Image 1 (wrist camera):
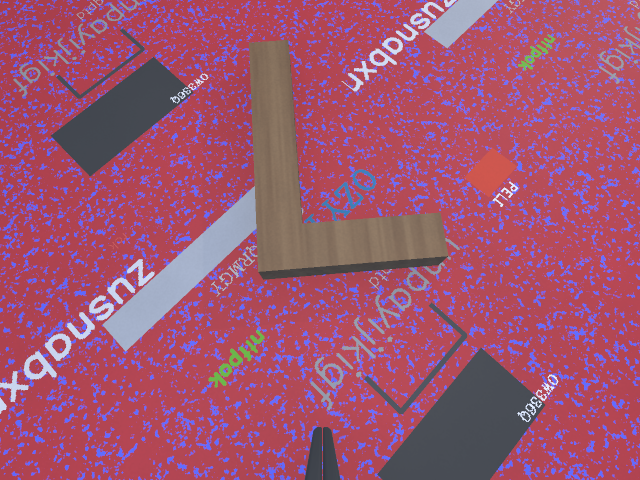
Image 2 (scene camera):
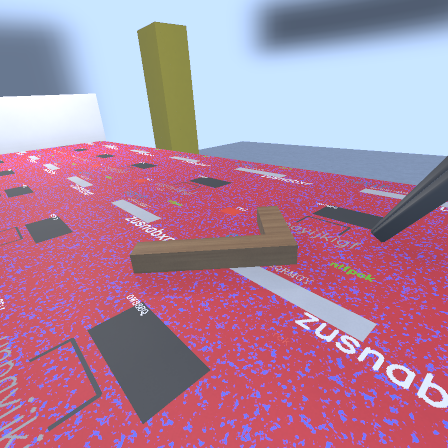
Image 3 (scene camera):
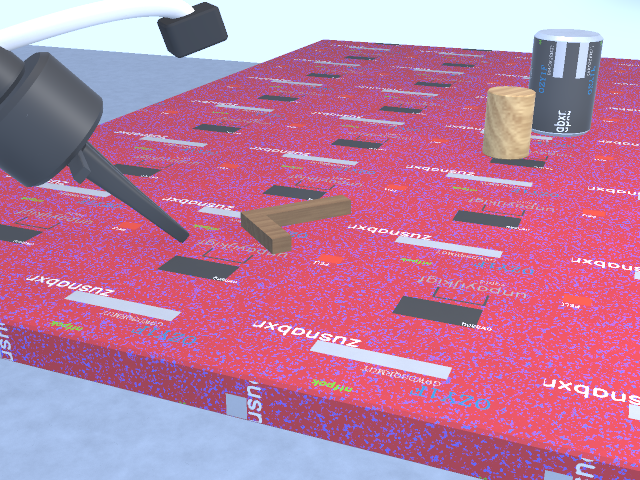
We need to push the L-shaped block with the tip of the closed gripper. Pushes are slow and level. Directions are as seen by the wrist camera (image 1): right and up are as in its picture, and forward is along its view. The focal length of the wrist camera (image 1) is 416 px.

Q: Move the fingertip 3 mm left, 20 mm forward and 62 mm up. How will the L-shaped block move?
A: It slides along with almost no turn.

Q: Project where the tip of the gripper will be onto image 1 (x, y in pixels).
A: (314, 233)

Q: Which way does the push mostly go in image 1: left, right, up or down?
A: up

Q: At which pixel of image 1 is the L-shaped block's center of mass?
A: (307, 182)

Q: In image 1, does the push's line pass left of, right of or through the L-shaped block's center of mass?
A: Through it

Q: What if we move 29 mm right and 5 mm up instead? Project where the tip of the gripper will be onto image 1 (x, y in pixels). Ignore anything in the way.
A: (419, 418)

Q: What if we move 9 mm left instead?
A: (294, 435)

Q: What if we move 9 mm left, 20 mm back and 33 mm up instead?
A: (287, 344)
